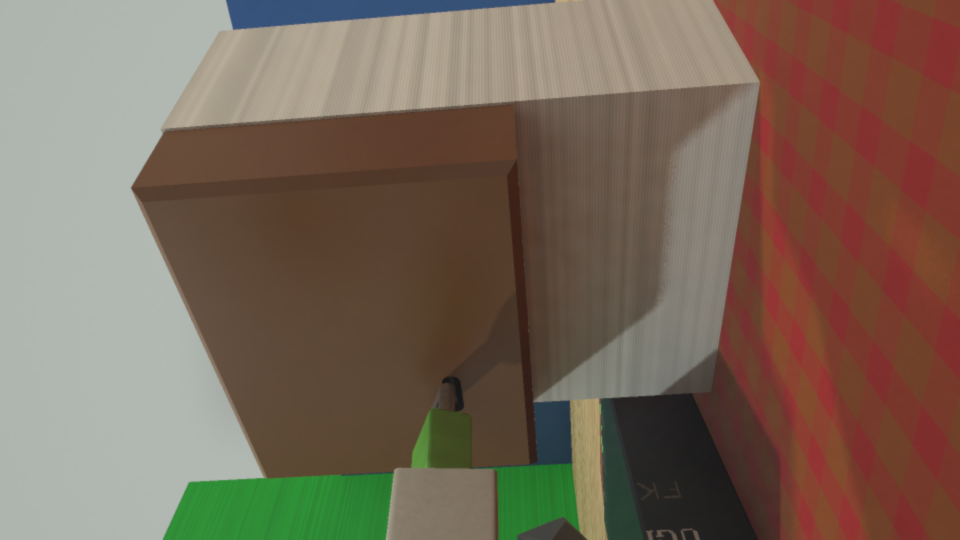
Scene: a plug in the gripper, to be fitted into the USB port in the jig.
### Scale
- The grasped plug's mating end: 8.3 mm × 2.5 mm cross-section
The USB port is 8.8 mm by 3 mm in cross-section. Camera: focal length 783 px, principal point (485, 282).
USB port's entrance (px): (453, 394)
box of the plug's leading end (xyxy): [430, 381, 454, 414]
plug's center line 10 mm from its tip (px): (441, 448)
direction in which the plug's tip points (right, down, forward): [-0.02, -0.66, 0.76]

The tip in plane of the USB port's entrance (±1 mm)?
yes
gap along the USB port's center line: 0.5 mm
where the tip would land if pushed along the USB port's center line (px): (442, 396)

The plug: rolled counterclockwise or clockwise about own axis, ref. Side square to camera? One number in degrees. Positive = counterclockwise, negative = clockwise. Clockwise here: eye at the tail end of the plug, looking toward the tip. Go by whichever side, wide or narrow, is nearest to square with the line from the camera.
-14

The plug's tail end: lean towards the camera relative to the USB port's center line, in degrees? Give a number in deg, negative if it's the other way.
0

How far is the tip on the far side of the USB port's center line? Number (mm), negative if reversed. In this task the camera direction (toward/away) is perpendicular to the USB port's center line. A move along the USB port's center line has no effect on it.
+0.6

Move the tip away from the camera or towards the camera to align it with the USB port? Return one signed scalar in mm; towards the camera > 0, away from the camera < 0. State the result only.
+0.6

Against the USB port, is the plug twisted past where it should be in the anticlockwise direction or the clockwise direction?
clockwise

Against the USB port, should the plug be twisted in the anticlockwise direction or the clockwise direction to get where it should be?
anticlockwise
